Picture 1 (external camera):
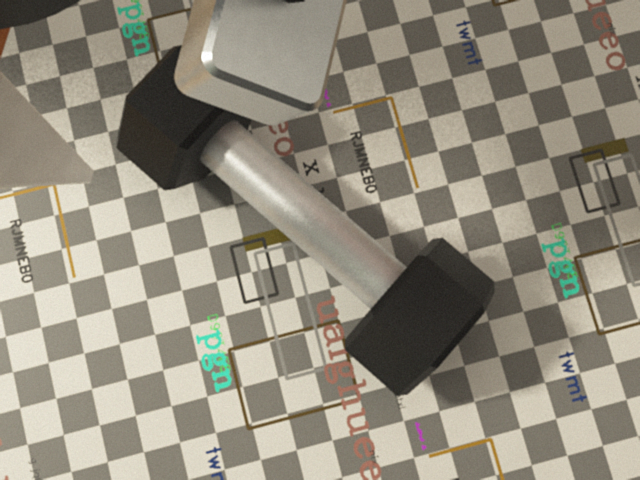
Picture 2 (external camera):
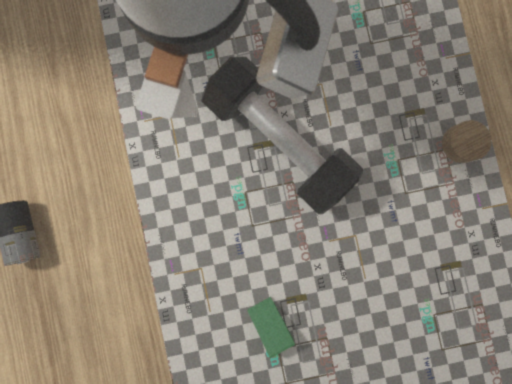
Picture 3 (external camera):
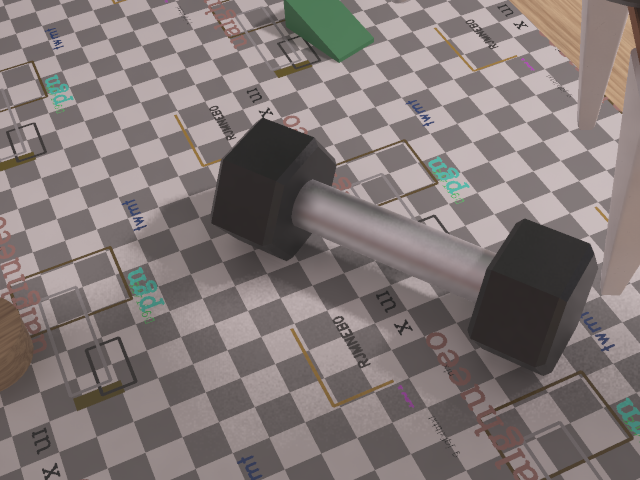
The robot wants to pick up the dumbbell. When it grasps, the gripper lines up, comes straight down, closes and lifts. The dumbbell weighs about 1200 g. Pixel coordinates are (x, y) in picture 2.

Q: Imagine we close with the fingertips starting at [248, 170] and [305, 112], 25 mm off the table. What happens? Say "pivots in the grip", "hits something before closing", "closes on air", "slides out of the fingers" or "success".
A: success
